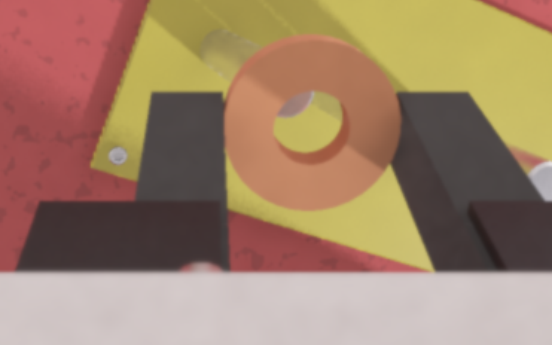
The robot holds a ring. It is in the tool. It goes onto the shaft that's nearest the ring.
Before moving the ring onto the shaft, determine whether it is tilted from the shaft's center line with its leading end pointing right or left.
right
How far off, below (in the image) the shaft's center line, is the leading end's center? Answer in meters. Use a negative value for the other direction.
0.002
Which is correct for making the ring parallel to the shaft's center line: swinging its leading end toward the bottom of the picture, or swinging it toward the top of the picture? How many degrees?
down, 1°
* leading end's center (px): (306, 117)
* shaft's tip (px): (288, 91)
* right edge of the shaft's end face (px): (312, 90)
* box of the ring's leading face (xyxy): [222, 33, 389, 196]
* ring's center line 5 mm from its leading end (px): (310, 125)
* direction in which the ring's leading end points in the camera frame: [0.00, -0.29, 0.96]
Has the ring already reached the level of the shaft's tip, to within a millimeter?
no
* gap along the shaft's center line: 0.011 m
